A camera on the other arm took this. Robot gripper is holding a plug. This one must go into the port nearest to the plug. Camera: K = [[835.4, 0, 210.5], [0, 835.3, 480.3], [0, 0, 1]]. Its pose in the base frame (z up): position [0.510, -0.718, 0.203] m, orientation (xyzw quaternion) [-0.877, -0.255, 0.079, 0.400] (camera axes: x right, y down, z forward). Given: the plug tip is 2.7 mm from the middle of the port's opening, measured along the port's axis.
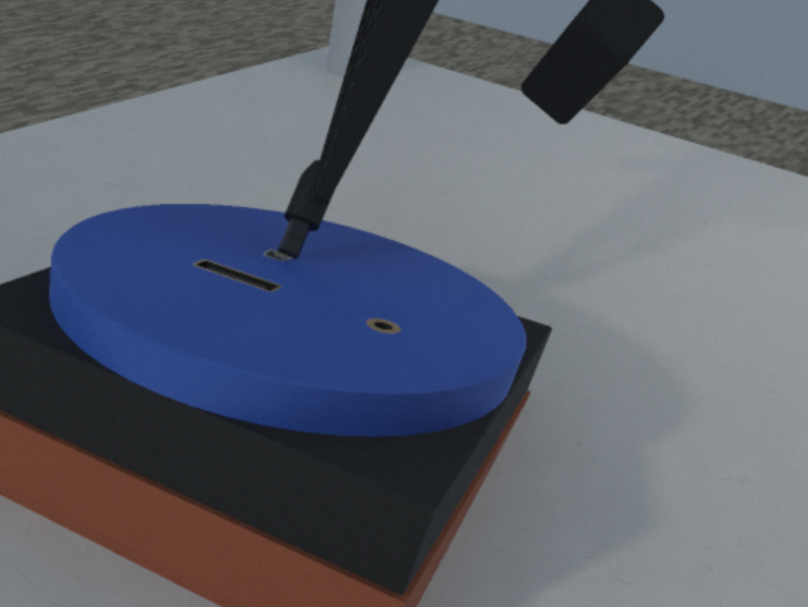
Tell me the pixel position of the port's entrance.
(277, 255)
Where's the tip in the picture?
(288, 253)
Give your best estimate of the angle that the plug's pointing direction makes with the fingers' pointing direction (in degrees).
0 deg
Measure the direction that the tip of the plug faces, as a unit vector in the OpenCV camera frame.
[-0.39, 0.92, 0.04]
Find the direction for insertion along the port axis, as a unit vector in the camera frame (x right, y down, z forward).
[-0.15, 0.82, 0.55]
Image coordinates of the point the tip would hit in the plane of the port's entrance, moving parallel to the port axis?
(286, 260)
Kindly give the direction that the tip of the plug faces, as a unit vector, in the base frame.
[0.01, -0.68, -0.73]
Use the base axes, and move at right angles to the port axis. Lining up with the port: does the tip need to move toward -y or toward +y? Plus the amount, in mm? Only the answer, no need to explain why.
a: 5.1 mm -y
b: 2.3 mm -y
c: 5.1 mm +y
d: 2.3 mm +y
d
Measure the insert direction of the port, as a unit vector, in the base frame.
[0.00, -0.17, -0.99]
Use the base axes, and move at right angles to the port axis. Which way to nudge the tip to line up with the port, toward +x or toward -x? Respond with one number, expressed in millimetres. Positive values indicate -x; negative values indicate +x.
5.0
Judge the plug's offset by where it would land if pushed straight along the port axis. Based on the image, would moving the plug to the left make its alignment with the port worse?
No
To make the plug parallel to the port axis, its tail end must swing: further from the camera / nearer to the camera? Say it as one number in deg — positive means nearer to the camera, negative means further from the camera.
31
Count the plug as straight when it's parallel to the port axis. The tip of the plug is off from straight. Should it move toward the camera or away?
away
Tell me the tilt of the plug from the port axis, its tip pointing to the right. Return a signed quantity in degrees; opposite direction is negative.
-11
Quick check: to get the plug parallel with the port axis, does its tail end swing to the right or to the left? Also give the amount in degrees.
Left, 11 deg
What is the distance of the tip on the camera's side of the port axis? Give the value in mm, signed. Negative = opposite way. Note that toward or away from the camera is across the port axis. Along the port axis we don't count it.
4.0
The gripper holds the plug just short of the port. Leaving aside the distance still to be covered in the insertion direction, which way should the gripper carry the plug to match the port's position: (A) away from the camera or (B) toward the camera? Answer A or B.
A
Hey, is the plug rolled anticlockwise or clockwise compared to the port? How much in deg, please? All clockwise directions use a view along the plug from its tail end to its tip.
Hard to tell from this view: somewhere between 11 deg anticlockwise and 43 deg anticlockwise. I'd look again from closer, or from another side.
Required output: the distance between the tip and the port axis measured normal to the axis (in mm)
5.5 mm
